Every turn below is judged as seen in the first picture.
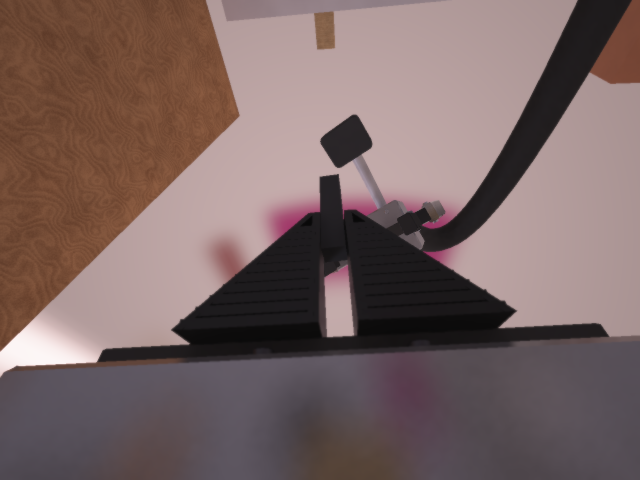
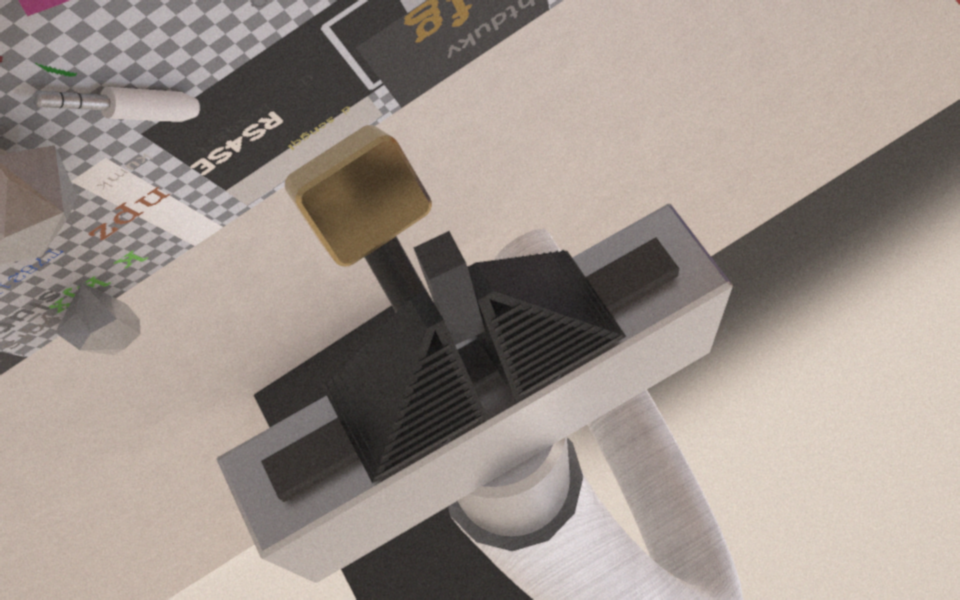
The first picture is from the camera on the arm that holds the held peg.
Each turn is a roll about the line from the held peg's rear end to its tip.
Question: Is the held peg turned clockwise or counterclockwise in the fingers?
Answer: Counterclockwise
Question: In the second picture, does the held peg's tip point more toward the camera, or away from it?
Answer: Toward
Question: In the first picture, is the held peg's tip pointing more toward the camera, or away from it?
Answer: Away
